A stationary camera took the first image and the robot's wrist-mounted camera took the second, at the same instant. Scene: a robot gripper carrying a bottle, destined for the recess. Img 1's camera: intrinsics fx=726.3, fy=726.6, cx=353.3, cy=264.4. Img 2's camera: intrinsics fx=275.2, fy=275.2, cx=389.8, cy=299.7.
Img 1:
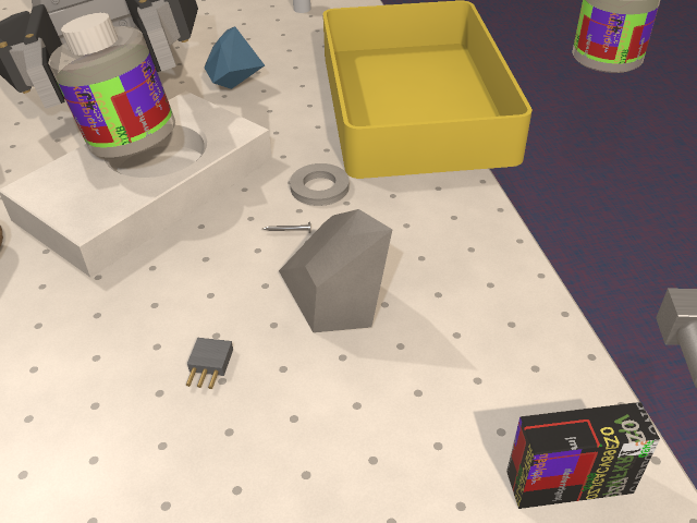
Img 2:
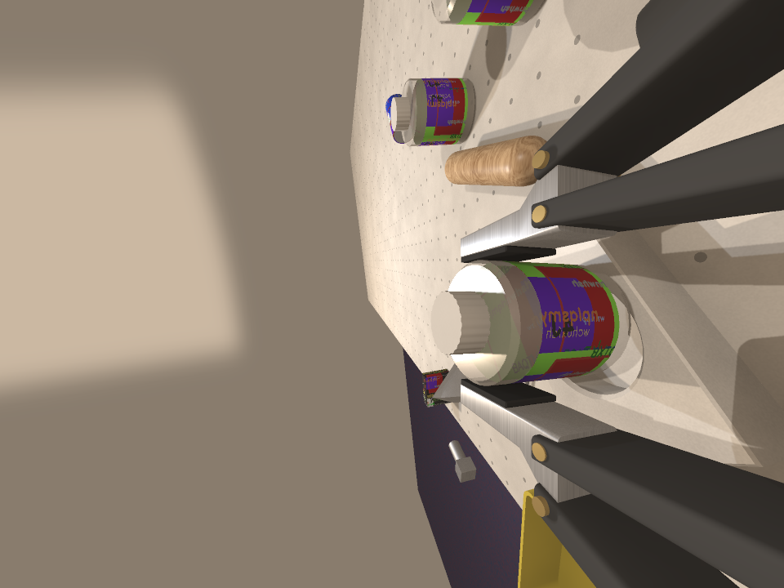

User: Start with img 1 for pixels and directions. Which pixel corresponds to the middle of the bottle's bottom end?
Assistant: (133, 136)

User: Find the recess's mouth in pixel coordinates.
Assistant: (155, 147)

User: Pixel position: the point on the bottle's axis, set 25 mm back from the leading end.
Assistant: (116, 97)

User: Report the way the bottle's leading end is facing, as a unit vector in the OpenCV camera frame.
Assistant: [0.19, 0.77, 0.62]

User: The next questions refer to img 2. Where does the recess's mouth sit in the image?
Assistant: (579, 337)

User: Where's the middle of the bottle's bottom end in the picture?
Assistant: (573, 319)

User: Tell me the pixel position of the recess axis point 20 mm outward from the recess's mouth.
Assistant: (543, 344)

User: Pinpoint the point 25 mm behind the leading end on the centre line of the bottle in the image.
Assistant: (530, 320)

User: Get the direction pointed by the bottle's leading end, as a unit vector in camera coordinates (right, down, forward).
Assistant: [0.96, 0.00, 0.29]

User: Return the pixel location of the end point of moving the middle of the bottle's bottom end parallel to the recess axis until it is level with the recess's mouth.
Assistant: (585, 317)

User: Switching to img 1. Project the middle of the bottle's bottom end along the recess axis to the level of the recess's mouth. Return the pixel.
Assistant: (136, 146)

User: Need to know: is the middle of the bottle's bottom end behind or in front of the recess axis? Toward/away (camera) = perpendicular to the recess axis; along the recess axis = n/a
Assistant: behind

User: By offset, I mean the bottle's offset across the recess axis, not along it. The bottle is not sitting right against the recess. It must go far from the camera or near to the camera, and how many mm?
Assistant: Near to the camera, by 4 mm.

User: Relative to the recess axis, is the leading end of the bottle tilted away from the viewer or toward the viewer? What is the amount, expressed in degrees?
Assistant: 7.4° toward

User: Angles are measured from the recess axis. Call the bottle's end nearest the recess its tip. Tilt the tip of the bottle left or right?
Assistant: Left

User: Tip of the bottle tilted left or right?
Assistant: Right

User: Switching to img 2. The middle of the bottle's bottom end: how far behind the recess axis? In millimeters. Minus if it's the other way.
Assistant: -7

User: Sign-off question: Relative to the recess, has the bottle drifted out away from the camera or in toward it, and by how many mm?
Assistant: In toward the camera, 7 mm
